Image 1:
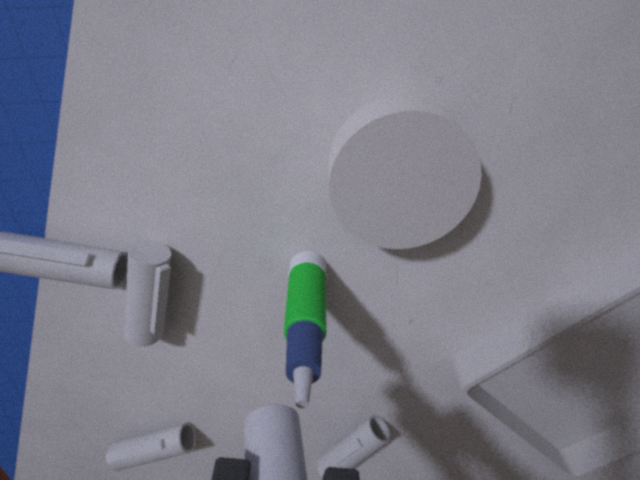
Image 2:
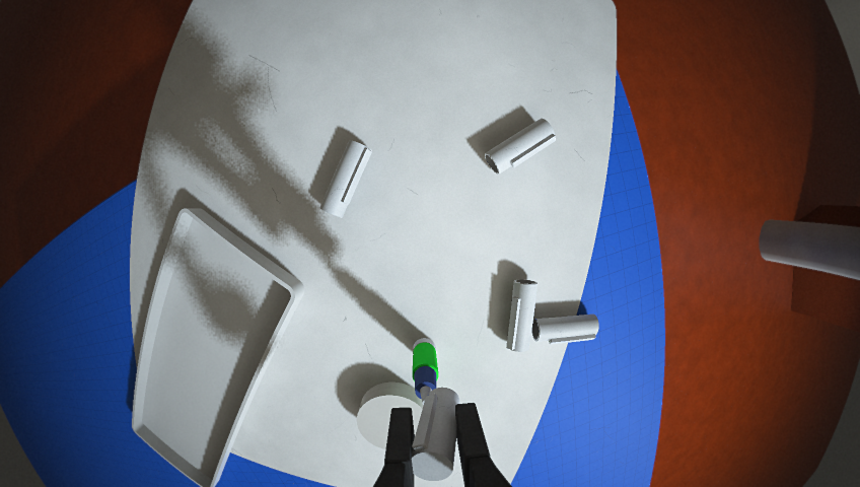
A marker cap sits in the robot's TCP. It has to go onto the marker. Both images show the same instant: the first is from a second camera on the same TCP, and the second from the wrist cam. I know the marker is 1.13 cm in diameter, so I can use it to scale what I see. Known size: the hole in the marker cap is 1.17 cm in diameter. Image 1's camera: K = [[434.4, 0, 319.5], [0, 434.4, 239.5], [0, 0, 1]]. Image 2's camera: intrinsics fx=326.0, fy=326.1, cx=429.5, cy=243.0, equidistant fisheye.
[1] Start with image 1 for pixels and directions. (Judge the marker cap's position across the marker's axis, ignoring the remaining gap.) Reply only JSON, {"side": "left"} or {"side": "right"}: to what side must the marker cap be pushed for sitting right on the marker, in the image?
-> {"side": "right"}
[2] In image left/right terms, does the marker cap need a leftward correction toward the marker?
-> No
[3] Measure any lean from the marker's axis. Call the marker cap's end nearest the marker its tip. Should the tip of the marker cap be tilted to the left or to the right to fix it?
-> The tip should be tilted to the right.
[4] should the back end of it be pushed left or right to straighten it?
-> left
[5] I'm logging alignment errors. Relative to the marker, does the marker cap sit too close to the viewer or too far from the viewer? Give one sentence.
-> It sits too far from the viewer.
